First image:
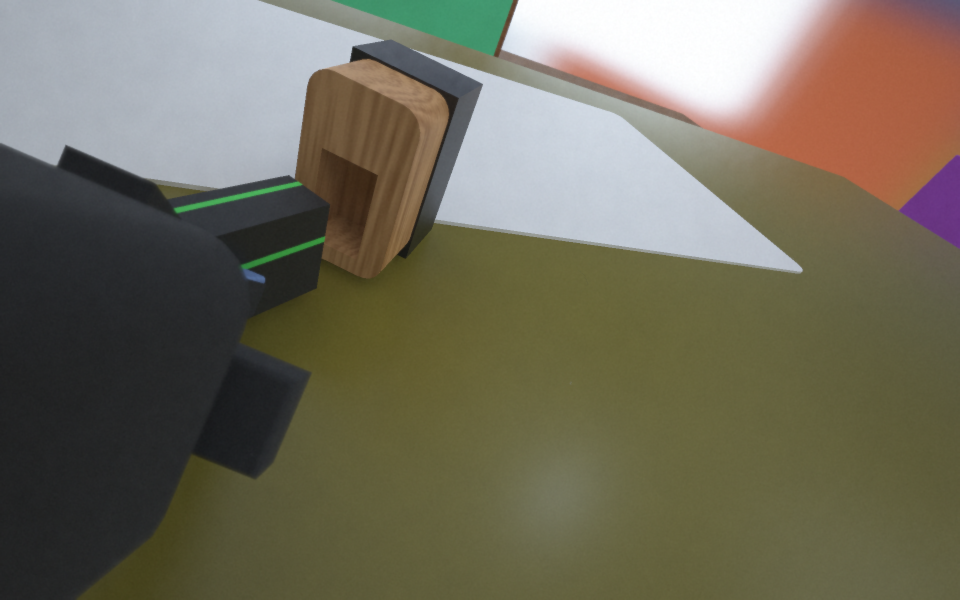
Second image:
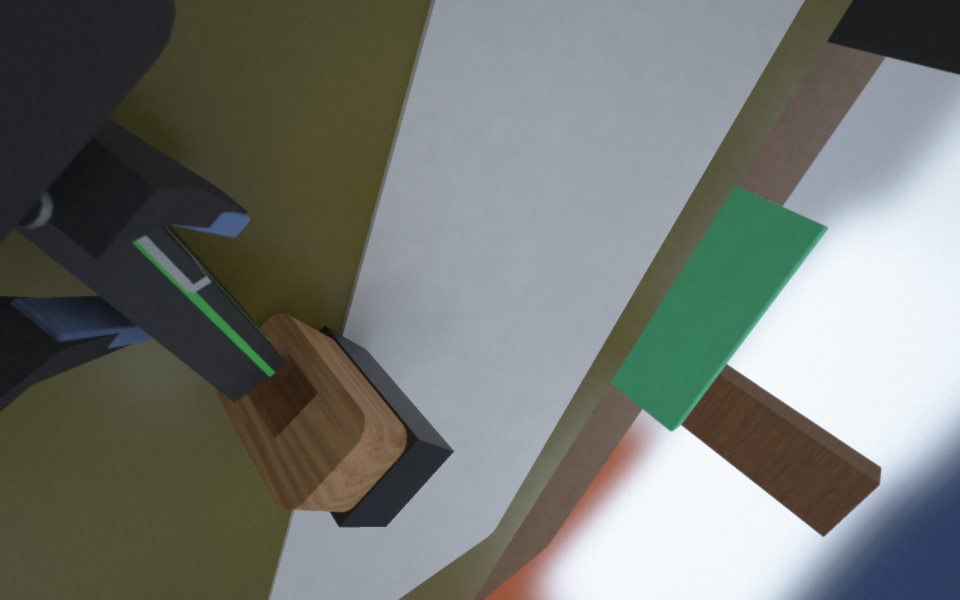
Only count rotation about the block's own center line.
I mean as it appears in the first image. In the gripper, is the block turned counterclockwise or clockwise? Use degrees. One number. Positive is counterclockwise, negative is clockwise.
2
